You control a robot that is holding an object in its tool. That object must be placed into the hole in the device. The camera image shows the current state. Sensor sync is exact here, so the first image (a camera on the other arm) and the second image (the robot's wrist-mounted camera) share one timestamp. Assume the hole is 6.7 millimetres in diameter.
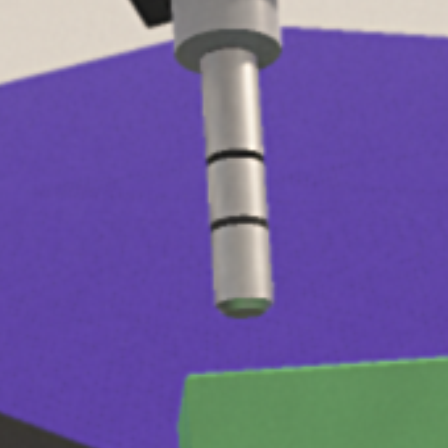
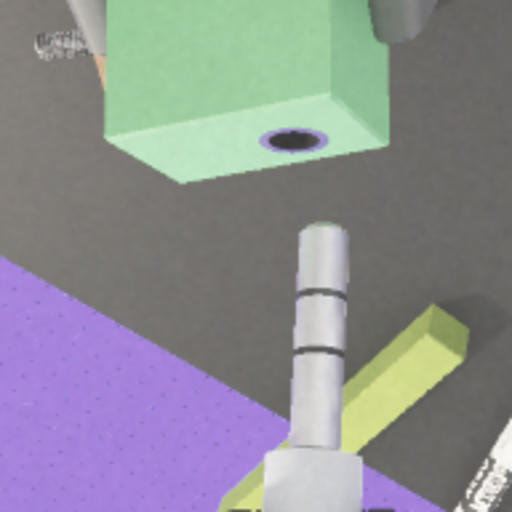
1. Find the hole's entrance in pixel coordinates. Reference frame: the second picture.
(294,140)

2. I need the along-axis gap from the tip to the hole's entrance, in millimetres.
10.7

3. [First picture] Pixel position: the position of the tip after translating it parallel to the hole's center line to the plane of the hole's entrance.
(254,409)

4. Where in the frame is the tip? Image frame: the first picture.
(244,313)

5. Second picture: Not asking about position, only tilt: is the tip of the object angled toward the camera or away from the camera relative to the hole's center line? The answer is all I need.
away

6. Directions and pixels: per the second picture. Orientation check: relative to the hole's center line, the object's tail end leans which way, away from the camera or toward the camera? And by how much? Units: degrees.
3 deg toward

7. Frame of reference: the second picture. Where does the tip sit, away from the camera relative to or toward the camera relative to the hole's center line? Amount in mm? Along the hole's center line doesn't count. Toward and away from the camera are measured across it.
3.3 mm away

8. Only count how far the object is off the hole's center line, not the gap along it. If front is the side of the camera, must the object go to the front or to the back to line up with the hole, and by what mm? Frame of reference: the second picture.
To the front, 3.3 mm.

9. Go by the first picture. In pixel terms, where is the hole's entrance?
(278,396)

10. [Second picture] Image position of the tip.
(324,228)

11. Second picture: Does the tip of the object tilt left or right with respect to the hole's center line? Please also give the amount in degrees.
3 deg right

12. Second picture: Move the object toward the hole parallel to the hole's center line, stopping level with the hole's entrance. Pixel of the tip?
(323,149)

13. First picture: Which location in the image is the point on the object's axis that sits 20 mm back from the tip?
(233,138)
